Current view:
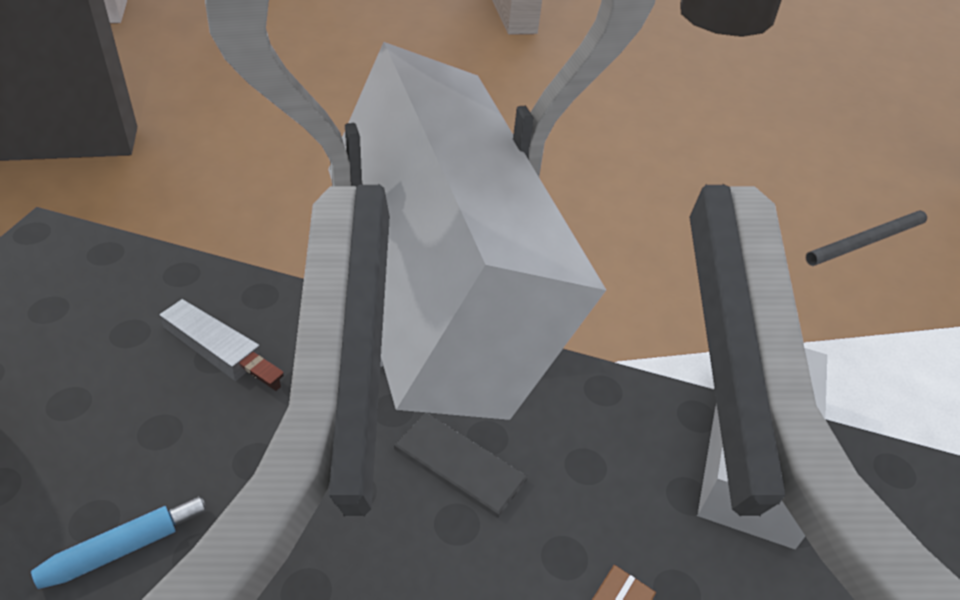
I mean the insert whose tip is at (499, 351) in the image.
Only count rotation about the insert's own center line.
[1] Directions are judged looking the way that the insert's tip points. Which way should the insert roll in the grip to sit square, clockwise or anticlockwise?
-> clockwise
